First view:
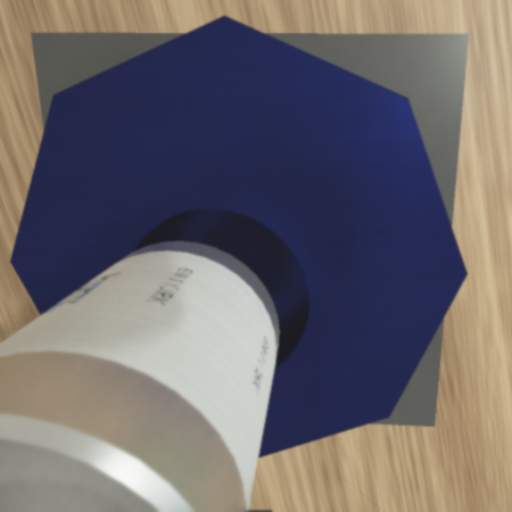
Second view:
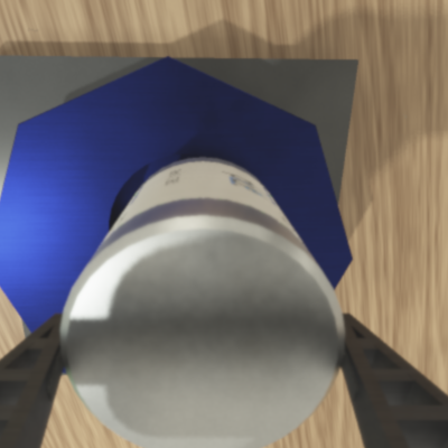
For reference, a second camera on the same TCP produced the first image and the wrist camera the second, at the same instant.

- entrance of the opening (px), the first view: (215, 301)
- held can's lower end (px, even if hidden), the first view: (187, 328)
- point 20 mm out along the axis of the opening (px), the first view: (198, 325)
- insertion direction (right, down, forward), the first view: [0.05, -0.23, 0.97]
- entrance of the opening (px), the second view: (187, 234)
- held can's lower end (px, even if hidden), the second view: (202, 234)
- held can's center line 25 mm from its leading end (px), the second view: (202, 256)
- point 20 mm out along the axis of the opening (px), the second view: (188, 250)
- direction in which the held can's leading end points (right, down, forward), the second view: [0.00, -0.37, 0.93]
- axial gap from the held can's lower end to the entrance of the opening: 14 mm
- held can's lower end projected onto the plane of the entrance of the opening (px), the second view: (200, 224)
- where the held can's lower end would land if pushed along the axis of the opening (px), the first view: (200, 311)
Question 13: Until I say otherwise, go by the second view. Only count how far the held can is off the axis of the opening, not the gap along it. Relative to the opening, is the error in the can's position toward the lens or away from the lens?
Toward the lens
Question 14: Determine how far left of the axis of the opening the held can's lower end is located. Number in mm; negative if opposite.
-6
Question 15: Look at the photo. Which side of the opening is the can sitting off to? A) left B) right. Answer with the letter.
B
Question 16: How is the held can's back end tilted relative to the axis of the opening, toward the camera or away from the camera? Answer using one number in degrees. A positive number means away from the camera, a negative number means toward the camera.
-1.6
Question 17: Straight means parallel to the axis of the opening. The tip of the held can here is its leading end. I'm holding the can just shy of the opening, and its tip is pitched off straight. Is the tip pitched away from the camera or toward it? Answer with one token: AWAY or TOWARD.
AWAY
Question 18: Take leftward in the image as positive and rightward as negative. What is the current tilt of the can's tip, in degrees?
-2.7°
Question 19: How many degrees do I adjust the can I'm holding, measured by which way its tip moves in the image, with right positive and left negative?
-2.7°
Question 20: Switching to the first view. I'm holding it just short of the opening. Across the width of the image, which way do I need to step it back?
To the right.
